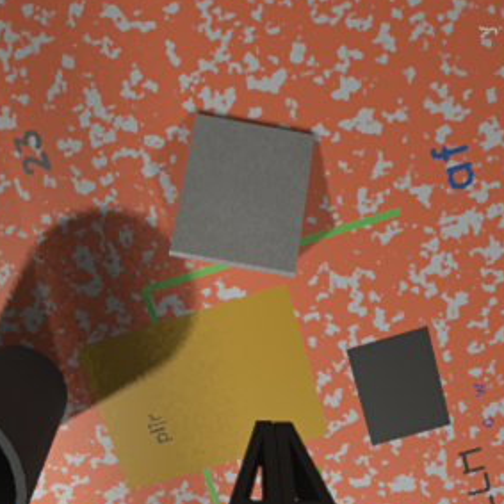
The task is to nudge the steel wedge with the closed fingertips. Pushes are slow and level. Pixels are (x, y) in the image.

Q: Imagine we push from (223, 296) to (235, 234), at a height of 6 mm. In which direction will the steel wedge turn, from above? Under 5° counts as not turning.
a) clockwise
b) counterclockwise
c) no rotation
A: c
